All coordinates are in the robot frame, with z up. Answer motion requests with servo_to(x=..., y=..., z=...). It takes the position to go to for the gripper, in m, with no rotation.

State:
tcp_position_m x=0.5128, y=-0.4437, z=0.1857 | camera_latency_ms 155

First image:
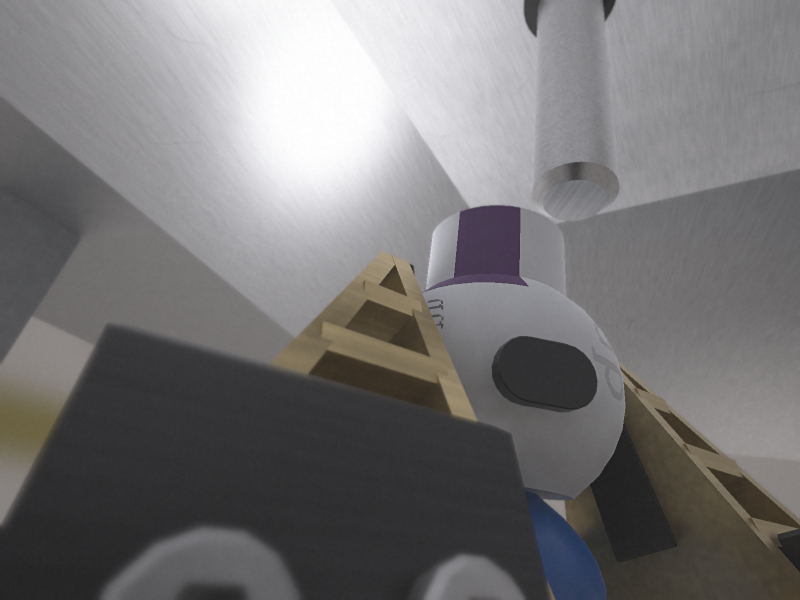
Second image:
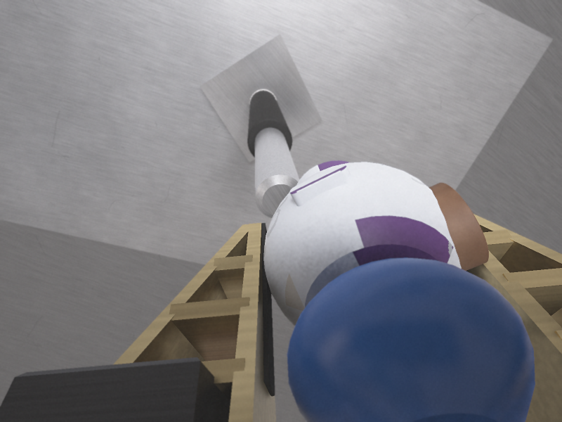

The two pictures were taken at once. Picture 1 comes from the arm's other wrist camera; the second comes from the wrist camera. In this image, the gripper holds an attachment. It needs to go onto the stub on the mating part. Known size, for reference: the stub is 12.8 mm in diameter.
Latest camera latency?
155 ms
